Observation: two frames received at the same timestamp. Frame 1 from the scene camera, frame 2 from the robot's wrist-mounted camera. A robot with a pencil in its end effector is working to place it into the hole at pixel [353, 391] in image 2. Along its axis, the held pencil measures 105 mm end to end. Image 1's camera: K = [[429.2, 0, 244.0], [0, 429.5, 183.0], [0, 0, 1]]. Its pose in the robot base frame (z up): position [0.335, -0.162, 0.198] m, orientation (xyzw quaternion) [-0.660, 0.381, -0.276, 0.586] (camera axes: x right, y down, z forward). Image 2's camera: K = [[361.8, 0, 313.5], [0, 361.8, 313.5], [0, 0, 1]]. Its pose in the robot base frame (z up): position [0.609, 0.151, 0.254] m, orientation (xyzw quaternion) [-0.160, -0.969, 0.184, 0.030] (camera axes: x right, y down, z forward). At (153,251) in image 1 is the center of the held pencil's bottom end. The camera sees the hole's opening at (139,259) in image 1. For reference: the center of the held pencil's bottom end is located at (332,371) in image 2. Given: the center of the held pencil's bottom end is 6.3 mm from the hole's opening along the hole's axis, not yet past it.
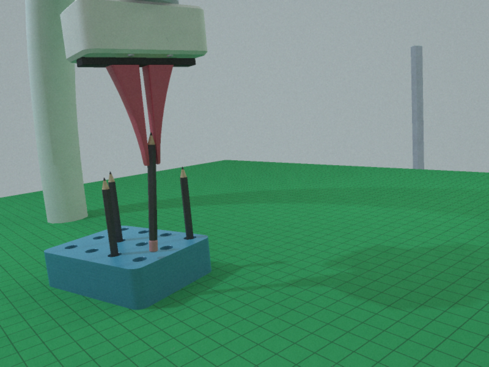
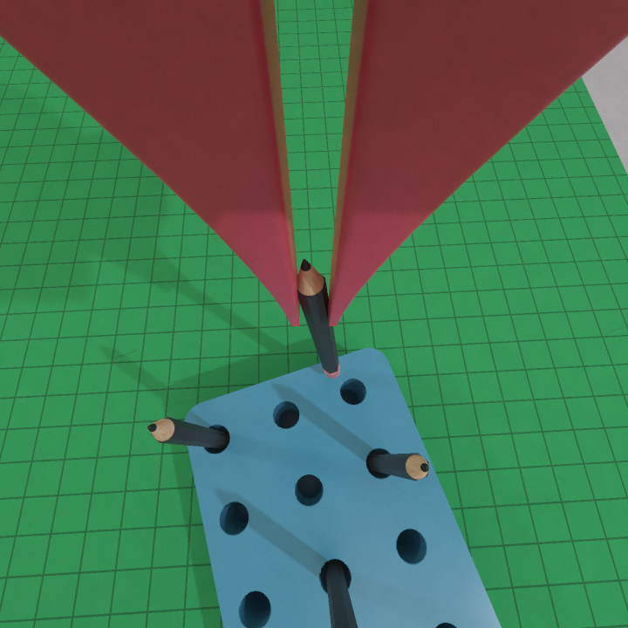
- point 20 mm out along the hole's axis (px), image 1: (136,237)
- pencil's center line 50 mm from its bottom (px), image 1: (152,195)
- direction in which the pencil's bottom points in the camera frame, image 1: [0.00, 0.99, 0.10]
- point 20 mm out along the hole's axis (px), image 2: (357,383)
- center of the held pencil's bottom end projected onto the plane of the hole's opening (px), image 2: (331,373)
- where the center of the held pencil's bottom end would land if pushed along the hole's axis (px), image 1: (154,258)

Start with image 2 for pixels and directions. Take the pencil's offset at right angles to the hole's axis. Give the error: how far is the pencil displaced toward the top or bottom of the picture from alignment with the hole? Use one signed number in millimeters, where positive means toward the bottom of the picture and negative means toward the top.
-9 mm

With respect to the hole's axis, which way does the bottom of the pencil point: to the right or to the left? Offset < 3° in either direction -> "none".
right

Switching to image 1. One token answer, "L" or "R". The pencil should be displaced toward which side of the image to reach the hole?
L

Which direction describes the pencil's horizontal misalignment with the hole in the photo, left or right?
Right
